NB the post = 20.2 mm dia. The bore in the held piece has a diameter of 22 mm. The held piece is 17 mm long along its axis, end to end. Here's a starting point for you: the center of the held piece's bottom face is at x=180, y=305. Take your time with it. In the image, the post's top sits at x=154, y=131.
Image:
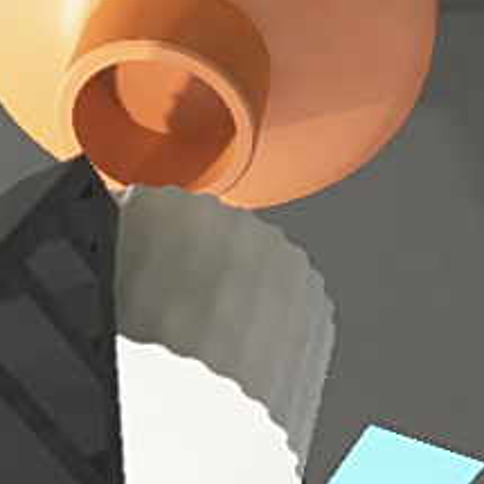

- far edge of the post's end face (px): x=135, y=201
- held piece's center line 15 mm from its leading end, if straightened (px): x=145, y=437
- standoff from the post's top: 19.3 mm
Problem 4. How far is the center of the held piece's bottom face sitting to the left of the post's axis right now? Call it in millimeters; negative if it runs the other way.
-6.9
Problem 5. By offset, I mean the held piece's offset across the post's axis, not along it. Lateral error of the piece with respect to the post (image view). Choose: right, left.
Right
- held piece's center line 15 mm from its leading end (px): x=135, y=435
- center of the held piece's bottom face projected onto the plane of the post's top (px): x=216, y=166
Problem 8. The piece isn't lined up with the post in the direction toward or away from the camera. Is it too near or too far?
Too far
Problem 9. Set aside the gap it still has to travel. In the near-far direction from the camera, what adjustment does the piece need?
Move it nearer the camera.
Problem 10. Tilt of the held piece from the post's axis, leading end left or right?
right
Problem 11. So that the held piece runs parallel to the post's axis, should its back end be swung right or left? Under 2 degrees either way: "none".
right
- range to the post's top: 12.1 cm
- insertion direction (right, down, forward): [0.20, -0.75, 0.63]
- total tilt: 3 degrees
